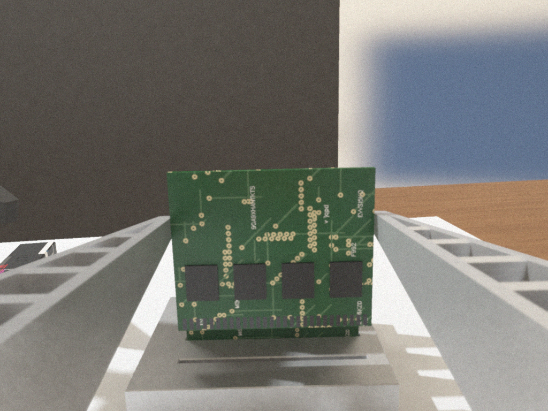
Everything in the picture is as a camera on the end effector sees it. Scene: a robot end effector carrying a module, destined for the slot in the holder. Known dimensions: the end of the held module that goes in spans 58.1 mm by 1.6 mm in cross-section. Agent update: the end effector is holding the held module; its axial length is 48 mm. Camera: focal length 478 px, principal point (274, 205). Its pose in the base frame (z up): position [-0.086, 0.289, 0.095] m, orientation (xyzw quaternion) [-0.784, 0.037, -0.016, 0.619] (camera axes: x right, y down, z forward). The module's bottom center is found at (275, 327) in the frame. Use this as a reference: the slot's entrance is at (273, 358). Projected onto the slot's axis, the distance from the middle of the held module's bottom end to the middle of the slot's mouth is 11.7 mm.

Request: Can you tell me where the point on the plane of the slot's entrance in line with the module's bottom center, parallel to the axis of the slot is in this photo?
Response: (275, 362)
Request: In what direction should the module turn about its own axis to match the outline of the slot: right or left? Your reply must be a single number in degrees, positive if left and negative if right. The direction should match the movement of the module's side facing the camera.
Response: 0
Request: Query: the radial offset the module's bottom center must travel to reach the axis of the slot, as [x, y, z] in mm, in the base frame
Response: [-0.7, 2.1, 0.0]
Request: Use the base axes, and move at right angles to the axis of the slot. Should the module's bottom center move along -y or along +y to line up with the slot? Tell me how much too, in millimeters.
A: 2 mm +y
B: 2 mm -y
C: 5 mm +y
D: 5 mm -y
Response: A
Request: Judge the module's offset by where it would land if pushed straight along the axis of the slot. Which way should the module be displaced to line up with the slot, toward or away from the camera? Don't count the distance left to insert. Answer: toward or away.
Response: away
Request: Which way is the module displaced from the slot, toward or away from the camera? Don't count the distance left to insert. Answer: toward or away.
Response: toward
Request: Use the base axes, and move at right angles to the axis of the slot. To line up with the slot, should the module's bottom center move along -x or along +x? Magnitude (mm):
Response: 1 mm -x
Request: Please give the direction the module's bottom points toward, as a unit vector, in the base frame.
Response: [0.00, -0.01, -1.00]
